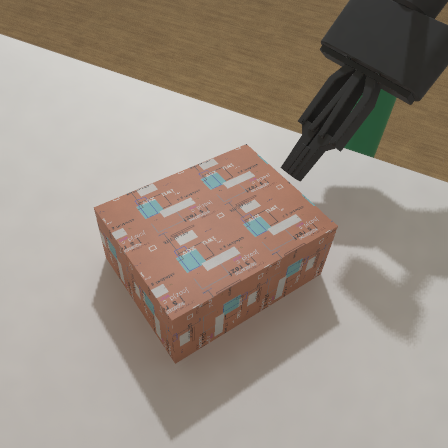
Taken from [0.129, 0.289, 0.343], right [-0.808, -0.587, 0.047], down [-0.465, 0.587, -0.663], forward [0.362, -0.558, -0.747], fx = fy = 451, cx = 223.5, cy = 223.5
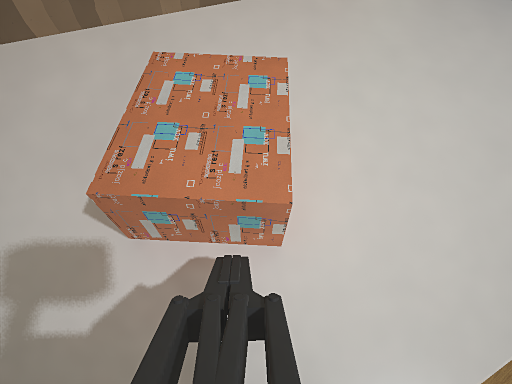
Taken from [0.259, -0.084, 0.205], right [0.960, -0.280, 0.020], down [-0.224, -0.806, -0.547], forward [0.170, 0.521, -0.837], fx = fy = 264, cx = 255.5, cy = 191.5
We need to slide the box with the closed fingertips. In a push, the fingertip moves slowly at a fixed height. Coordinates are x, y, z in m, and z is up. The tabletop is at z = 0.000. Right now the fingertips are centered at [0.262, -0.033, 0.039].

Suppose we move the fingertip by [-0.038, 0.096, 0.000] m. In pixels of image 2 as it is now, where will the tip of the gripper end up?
[157, 166]

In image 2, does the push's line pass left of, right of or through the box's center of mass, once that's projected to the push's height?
Left of it

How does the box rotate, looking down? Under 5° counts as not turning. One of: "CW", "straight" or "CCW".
CW

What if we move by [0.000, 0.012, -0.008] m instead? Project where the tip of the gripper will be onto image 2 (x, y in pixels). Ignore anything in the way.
[229, 255]

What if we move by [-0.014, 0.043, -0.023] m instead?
[204, 229]

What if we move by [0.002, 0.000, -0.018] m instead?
[236, 276]

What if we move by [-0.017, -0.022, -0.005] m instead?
[213, 314]
